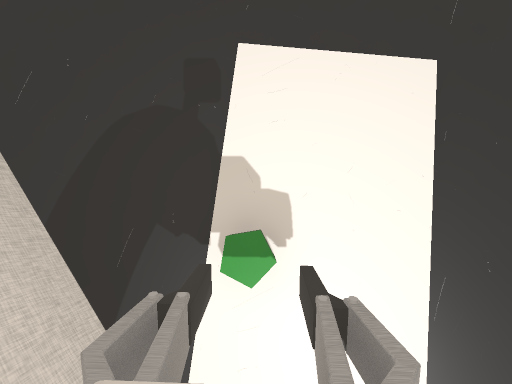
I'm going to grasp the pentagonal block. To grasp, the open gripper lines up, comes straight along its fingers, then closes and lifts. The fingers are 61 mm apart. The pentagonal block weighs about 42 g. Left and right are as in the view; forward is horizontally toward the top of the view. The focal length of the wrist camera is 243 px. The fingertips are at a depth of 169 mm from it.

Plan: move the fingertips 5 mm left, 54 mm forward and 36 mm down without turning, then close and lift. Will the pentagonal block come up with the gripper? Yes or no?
No

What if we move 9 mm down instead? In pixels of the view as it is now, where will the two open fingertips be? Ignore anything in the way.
(214, 276) and (297, 278)

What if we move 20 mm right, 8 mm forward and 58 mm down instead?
(246, 256) and (312, 258)
